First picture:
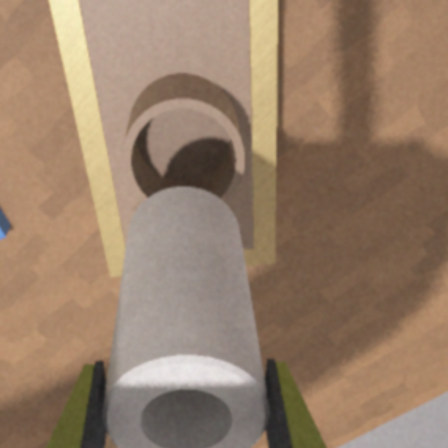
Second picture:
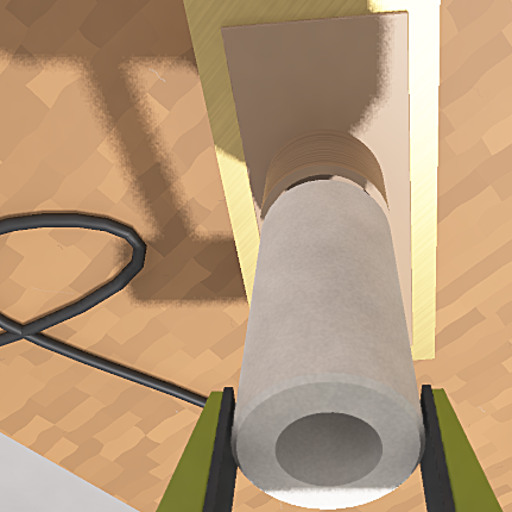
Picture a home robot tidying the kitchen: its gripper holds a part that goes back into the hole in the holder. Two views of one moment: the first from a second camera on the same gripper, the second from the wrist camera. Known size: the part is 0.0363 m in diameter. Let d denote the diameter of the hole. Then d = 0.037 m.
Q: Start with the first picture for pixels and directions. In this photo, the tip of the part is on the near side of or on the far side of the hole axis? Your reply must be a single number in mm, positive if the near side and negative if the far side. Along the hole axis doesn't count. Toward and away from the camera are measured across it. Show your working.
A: The first picture: tip at (184, 240), hole at (183, 163)
The second picture: tip at (326, 242), hole at (325, 229)
Let g be the gap along the axis, d the offset away from the first picture's camera, and s the offset to the right in the first picture
s ≈ -0.2 mm
In the first picture it looks 23.3 mm out along the axis: 0.37 g + 0.93 d = 23.3
In the second picture it looks 3.6 mm out along the axis: 0.46 g - 0.89 d = 3.6
Solving: g = 31.8 mm, d = 12.4 mm
Answer: -12.4
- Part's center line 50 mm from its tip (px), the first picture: (185, 338)
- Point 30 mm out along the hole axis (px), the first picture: (184, 201)
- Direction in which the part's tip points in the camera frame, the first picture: [-0.04, -0.66, 0.75]
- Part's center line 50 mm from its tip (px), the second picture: (327, 354)
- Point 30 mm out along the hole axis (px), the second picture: (326, 278)
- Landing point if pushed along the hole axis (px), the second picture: (325, 193)
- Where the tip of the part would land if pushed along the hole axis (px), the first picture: (183, 197)
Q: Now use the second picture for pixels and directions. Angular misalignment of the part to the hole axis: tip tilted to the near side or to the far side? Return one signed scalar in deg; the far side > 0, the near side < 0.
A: 0
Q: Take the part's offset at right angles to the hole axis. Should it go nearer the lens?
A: No
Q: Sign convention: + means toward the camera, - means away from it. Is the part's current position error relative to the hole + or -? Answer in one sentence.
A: The error is +.
